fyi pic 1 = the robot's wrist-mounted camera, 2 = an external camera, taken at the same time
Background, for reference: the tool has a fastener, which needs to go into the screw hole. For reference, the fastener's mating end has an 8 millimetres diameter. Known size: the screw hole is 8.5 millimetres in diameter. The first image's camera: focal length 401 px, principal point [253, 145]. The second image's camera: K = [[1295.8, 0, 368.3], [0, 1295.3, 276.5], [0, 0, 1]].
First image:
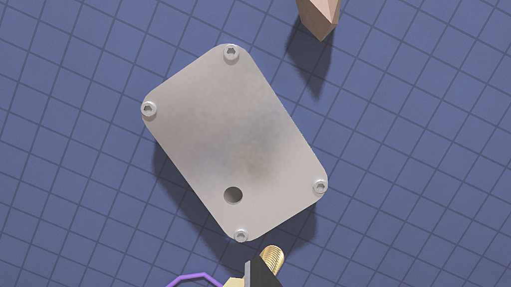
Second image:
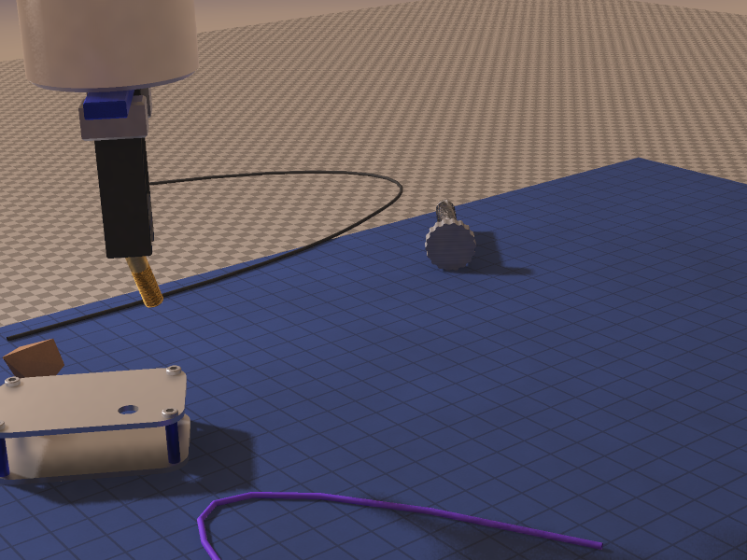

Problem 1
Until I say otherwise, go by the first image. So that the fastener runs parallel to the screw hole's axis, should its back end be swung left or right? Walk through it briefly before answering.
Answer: Leading end at [273, 255]
10 mm back along its center line: [265, 268]
If it were straight, that would be at [275, 271]
The difference has a component of 10.0 px left
At about 3.16 px/mm, that's 10.0 / 3.16 = 3.2 mm
Its back end leans asin(3.2 / 10) = 19° that way, so its leading end points right
=> right
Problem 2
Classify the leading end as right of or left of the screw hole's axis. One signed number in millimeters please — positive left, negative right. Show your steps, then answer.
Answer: Leading end at [273, 255], screw hole at [233, 195]
Gap along the axis ≈ 42.4 mm
Pushed straight in, it lands at [268, 208]
Its miss has a component of 35.5 px right
Scale that way ≈ 2.26 px/mm
Offset = 35.5 / 2.26 = 15.7 mm
=> -15.7
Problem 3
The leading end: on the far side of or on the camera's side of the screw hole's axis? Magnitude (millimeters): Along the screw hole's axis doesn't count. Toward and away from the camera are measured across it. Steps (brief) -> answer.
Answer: The first image: leading end at [273, 255], screw hole at [233, 195]
The second image: leading end at [154, 302], screw hole at [128, 409]
Let g be the gap along the axis, d the offset away from the first image's camera, and s the offset to the right in the first image
s ≈ 15.7 mm
In the first image it looks 18.4 mm out along the axis: 0.35 g + 0.93 d - 0.12 s = 18.4
In the second image it looks 41.7 mm out along the axis: 0.9 g - 0.28 d + 0.32 s = 41.7
Solving: g = 42.6 mm, d = 5.8 mm
=> 5.8 mm to the far side
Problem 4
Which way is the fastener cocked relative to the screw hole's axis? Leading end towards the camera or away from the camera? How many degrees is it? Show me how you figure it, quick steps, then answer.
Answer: Leading end at [273, 255]
10 mm back along its center line: [265, 268]
If it were straight, that would be at [275, 271]
The difference has a component of 1.9 px towards the camera
At about 2.85 px/mm, that's 1.9 / 2.85 = 0.7 mm
Its back end leans asin(0.7 / 10) = 4° that way, so its leading end points away from the camera
=> 4° away
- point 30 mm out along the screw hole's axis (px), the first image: [229, 224]
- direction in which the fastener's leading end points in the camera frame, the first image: [0.31, -0.15, 0.94]
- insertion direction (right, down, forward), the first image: [0.00, -0.23, 0.97]
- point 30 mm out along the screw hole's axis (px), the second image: [121, 341]
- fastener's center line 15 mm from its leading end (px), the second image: [142, 272]
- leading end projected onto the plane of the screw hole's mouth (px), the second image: [163, 397]
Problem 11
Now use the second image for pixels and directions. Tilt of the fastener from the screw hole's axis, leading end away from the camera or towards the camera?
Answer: away
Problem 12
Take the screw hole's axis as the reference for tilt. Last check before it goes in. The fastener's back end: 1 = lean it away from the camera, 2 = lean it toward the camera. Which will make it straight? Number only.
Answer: 1
